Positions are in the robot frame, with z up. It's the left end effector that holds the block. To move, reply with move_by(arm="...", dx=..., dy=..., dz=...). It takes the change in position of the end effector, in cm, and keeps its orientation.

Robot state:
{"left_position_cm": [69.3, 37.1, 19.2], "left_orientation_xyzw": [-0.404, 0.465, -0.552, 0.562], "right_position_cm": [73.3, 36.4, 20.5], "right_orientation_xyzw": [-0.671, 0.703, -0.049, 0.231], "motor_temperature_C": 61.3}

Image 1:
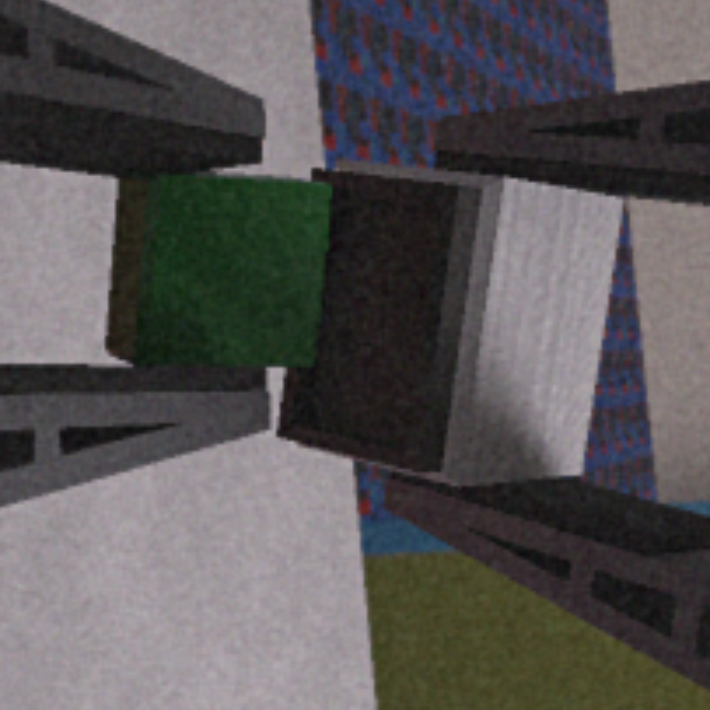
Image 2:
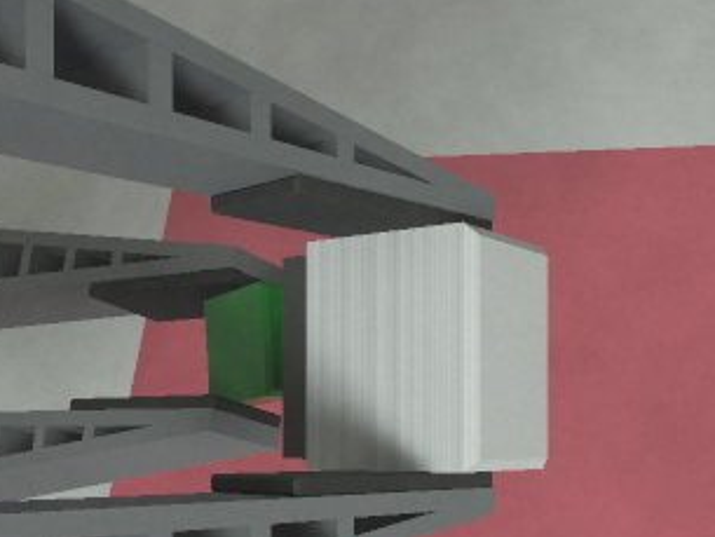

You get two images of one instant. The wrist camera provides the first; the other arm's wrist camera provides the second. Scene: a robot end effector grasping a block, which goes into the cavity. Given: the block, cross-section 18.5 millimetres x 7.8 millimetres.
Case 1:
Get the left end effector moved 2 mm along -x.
move_by(arm="left", dx=-0.2, dy=0.0, dz=0.0)

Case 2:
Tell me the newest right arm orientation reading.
[-0.671, 0.703, -0.049, 0.231]
